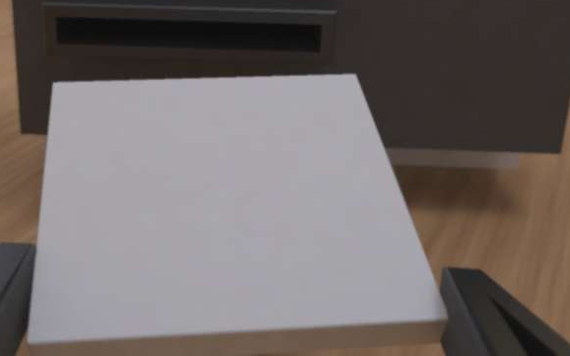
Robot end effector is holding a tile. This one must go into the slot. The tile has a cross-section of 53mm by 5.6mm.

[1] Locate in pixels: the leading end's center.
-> [206, 89]

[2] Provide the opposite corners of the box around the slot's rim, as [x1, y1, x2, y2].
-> [55, 16, 322, 52]

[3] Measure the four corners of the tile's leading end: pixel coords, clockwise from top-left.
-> [53, 81], [355, 73], [350, 97], [56, 106]

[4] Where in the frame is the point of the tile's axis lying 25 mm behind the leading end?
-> [221, 195]

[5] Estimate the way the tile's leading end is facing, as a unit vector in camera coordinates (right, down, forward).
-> [-0.09, -0.61, 0.79]

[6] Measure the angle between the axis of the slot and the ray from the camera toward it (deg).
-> 18

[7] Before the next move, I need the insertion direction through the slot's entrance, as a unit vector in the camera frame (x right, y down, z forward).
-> [0.05, -0.33, 0.94]

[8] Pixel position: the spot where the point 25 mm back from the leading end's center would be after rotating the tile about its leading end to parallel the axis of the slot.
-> [197, 151]

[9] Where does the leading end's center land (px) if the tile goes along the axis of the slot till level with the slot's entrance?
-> [211, 52]

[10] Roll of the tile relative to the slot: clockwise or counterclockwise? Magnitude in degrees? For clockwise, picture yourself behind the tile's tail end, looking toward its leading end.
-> 1 degree clockwise

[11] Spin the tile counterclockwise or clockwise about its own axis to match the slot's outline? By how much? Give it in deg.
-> 1 degree counterclockwise

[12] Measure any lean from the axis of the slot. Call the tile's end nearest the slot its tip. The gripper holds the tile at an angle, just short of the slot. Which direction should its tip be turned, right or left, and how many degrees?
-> Right, 11 degrees

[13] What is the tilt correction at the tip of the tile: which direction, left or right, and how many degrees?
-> Right, 11°

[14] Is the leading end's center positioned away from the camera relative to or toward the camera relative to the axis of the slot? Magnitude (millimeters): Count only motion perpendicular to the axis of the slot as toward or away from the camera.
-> 2.9 mm away

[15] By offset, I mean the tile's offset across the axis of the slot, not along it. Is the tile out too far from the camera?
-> Yes

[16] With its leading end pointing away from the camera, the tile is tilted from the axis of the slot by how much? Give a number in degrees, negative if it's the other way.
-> -17

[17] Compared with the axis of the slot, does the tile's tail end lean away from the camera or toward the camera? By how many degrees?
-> 17 degrees away
